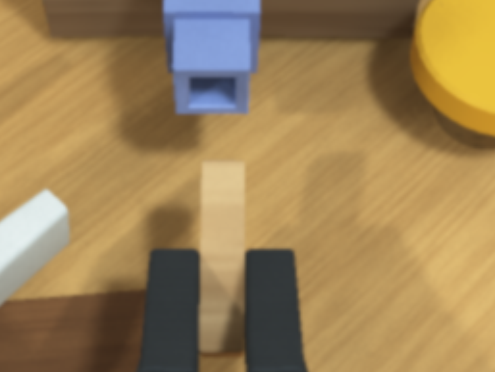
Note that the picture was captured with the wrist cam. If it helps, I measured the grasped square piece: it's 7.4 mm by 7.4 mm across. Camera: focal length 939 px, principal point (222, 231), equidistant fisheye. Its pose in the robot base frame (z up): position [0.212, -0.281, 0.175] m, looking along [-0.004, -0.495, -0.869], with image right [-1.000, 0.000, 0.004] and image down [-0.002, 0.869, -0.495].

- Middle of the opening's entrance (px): (211, 92)
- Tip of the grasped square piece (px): (223, 166)
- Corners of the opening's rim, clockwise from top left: (188, 78), (235, 78), (234, 106), (189, 106)
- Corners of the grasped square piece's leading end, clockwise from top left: (202, 159), (244, 159), (243, 173), (202, 172)
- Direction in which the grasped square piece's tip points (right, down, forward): [0.01, -0.97, 0.25]
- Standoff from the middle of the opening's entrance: 14.8 mm
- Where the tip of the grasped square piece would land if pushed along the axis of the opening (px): (223, 99)
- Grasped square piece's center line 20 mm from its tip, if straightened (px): (223, 267)
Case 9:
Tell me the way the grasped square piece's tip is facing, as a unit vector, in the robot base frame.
[-0.01, -0.96, 0.26]
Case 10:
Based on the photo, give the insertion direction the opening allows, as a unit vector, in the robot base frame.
[0.00, -1.00, 0.00]
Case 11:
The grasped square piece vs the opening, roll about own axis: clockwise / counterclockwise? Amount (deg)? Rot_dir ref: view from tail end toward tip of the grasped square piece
0.2° counterclockwise
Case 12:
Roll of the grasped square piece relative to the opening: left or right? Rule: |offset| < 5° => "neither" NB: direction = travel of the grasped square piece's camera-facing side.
neither
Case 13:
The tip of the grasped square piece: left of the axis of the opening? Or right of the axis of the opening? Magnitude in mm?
2.1 mm right
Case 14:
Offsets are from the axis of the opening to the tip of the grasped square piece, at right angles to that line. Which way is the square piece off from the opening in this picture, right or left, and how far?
Right, 2.1 mm
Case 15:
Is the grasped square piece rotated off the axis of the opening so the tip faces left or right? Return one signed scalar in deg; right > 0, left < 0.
0.4
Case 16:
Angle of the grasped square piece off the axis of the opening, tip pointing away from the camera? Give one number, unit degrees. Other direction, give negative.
-15.2
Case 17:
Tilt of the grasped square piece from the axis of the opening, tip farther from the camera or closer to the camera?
Closer
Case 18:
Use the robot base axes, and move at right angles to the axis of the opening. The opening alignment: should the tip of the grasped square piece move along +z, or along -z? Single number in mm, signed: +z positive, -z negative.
2.1
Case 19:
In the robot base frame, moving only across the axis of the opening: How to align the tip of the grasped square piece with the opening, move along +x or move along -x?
+x
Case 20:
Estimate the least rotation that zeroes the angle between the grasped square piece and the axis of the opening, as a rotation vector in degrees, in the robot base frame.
[15, 0, 0]
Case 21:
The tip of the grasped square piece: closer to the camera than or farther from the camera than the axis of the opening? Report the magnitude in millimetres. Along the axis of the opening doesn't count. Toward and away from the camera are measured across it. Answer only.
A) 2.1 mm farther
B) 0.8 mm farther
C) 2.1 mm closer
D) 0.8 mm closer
A
